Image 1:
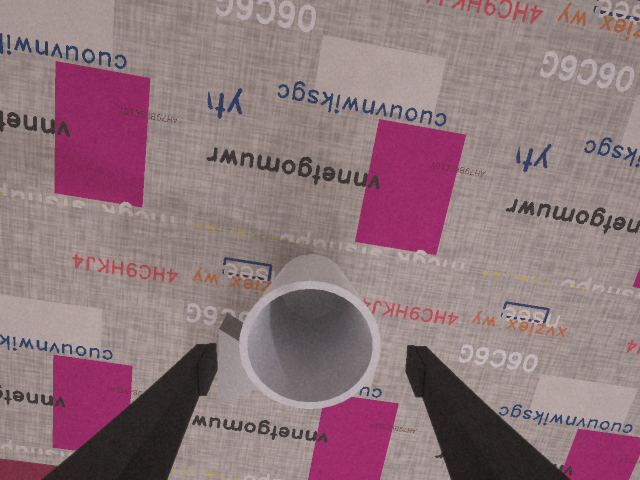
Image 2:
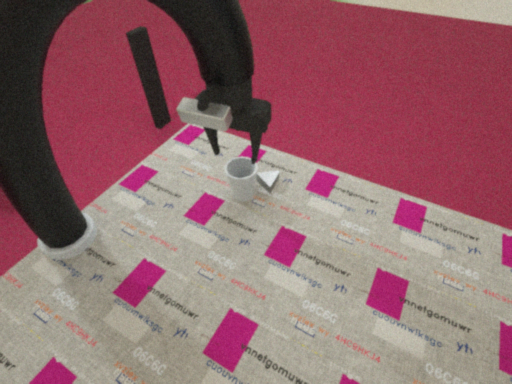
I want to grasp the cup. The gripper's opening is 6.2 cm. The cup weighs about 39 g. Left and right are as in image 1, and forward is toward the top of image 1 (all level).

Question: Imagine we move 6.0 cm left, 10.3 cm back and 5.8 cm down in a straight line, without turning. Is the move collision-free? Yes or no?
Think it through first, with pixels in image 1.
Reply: Path of the gripper's tip: [311, 357] to [200, 473]
Height above the table: 10.7 cm to 4.9 cm
Nothing is in the way.
Answer: Yes
